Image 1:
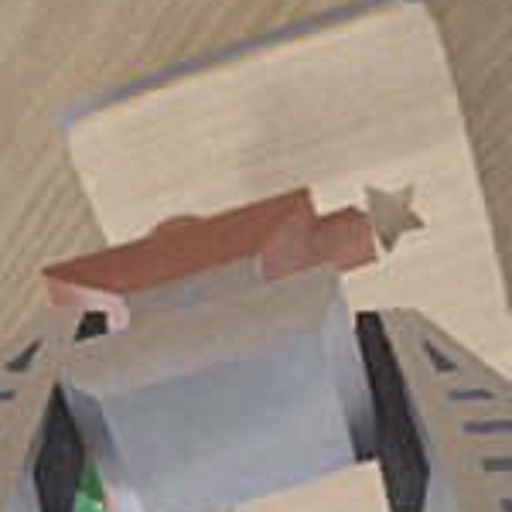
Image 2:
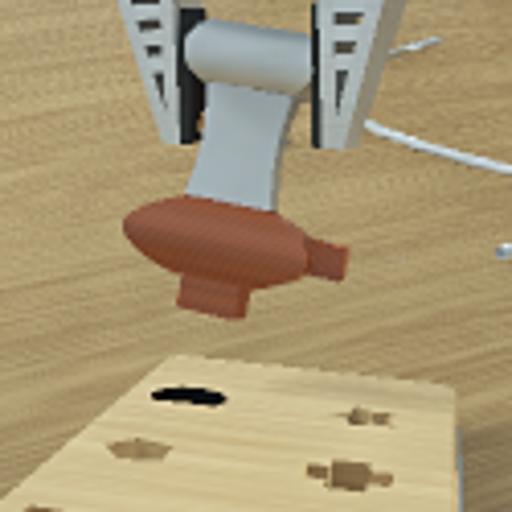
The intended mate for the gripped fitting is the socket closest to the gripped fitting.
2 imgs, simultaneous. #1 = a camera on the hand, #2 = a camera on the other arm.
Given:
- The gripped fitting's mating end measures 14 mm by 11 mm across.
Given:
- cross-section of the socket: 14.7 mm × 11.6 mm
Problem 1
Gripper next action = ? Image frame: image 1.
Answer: Swing the gripped fitting's rear end 5° to the left and 7° further from the camera, pivoting on its tip. Turn it 4° anticlockwise, as seen from its rear end. Move the gripped fitting 2.8 mm to the right and 10.2 mm further from the camera. Then push it straight in.
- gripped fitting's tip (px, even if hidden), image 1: (185, 258)
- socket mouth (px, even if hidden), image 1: (203, 282)
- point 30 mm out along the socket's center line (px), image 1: (205, 369)
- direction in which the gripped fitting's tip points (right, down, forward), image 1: [-0.12, -0.16, 0.98]
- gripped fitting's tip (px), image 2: (210, 312)
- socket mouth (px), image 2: (189, 397)
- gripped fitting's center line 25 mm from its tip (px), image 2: (235, 186)
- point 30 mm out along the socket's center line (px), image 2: (197, 239)
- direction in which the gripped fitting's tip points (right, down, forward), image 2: [-0.20, 0.96, 0.21]
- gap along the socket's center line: 14.6 mm
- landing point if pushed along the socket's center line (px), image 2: (206, 384)
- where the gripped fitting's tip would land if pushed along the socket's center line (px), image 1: (187, 226)
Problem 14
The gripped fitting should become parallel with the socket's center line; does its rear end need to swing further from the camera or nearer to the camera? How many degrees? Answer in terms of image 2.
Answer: 3° nearer
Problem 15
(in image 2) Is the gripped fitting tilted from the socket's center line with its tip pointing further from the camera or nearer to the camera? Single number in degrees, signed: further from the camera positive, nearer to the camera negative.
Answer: -3
